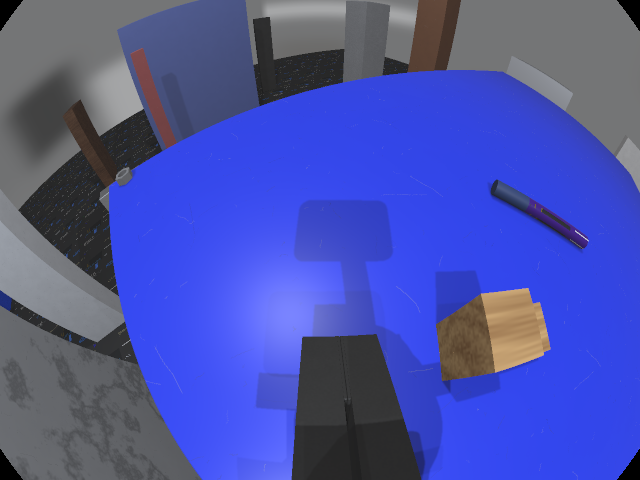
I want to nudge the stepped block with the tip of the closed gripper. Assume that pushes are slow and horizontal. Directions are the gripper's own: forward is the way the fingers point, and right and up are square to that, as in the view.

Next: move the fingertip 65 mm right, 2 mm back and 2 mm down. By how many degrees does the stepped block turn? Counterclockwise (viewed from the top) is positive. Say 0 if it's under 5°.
0

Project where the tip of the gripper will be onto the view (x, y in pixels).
(472, 343)
